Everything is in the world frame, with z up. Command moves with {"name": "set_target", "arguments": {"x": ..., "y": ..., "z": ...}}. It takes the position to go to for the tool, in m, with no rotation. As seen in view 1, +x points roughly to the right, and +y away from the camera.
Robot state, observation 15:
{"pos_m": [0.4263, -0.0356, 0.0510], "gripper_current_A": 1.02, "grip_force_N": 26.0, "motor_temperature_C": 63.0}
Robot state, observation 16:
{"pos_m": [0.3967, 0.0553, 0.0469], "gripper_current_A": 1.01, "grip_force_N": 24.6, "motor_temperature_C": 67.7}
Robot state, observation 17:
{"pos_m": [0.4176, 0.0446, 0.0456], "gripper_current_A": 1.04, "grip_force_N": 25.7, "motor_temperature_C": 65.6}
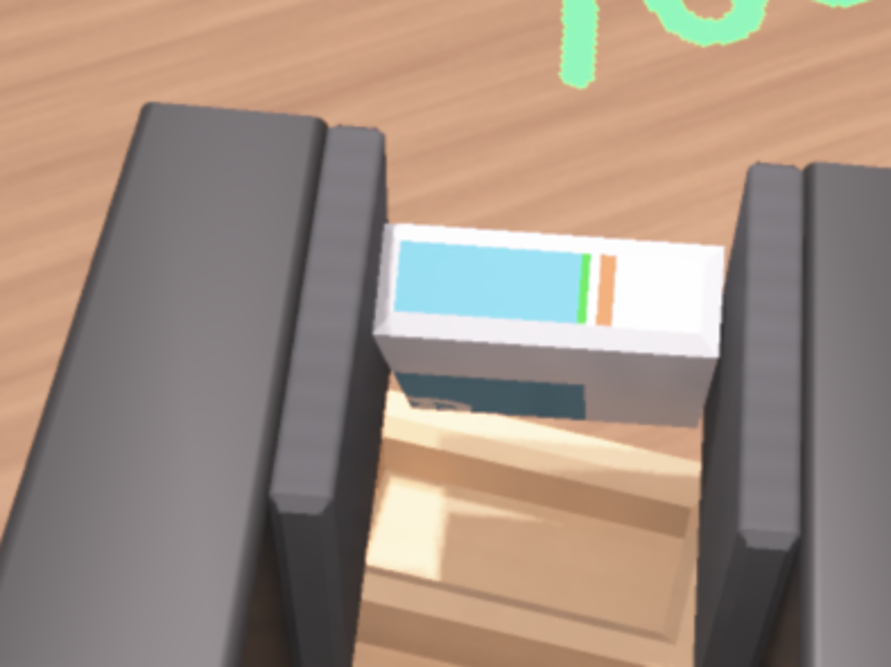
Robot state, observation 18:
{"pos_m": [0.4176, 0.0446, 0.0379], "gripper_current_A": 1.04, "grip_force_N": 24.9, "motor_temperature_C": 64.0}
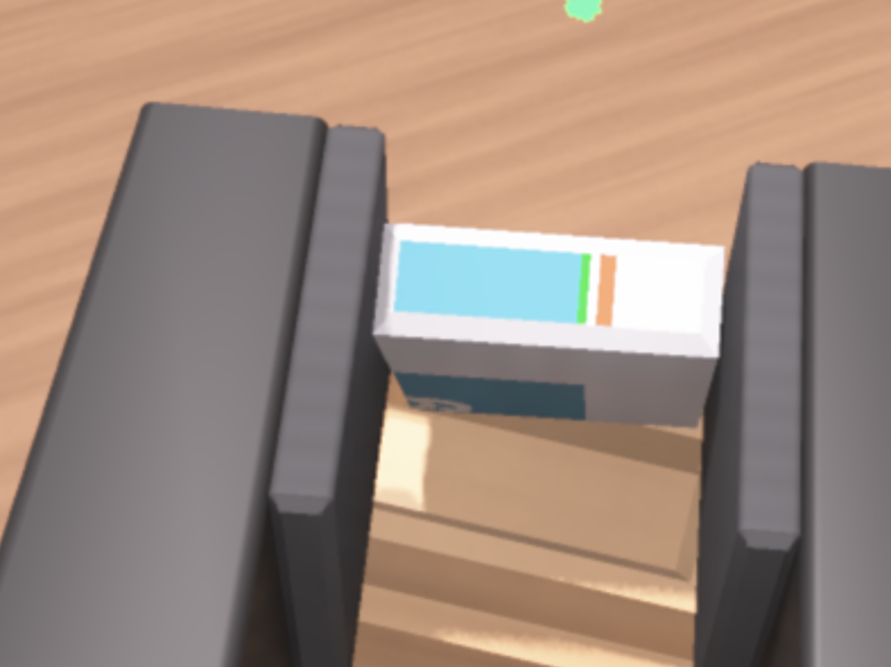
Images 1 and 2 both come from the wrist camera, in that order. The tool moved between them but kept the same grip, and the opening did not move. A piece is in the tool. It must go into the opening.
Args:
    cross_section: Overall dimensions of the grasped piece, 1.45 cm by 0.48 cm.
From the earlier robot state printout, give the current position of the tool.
[0.4176, 0.0446, 0.0379]
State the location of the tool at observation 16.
[0.3967, 0.0553, 0.0469]
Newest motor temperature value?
64.0 C
